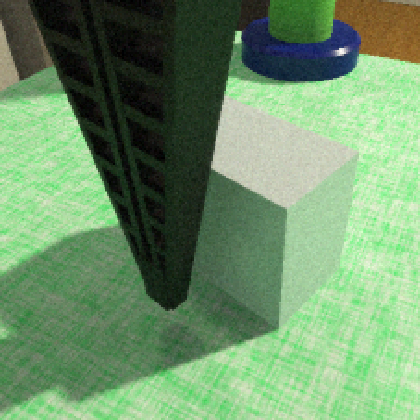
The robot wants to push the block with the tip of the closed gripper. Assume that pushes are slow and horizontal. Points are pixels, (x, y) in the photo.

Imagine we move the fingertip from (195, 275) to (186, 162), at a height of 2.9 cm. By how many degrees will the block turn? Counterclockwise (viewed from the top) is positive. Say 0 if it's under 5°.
-29
